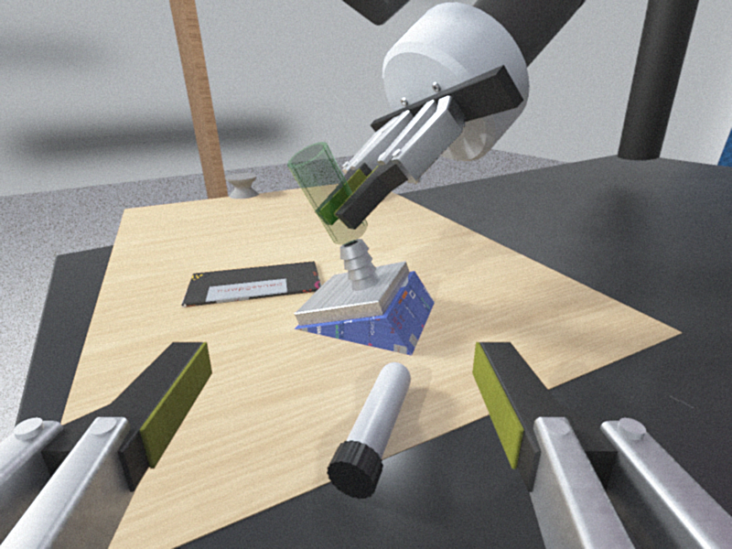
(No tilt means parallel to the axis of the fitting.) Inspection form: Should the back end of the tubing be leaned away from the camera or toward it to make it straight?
The back end should be leaned 18.8° away from the camera.
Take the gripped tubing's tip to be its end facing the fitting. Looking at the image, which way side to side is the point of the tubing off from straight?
Right
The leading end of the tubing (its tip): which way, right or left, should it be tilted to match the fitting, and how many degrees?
Left, 7.8°
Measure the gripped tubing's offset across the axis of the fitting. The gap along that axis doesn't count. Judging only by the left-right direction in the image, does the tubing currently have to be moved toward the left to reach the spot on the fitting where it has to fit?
Yes
